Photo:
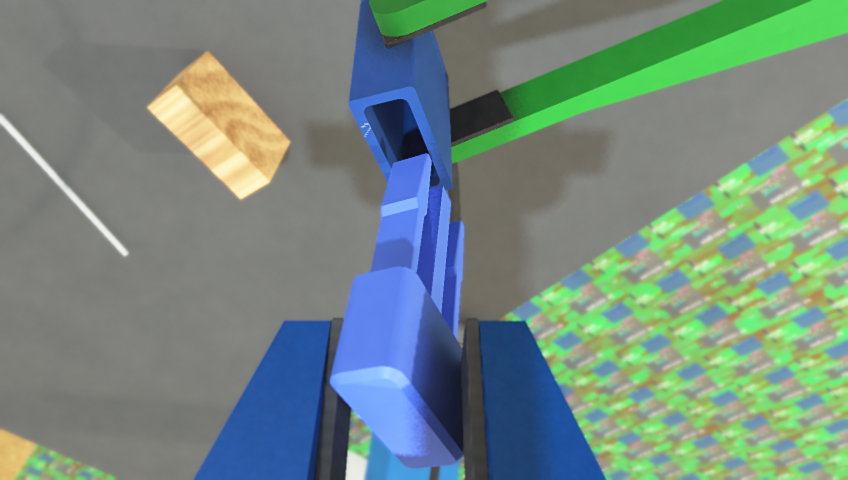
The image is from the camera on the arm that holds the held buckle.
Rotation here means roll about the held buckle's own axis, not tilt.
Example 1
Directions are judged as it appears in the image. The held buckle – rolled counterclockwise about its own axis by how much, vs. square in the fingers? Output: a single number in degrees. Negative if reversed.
23

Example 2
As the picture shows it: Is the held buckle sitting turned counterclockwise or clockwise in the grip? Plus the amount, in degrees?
Counterclockwise, 23 deg
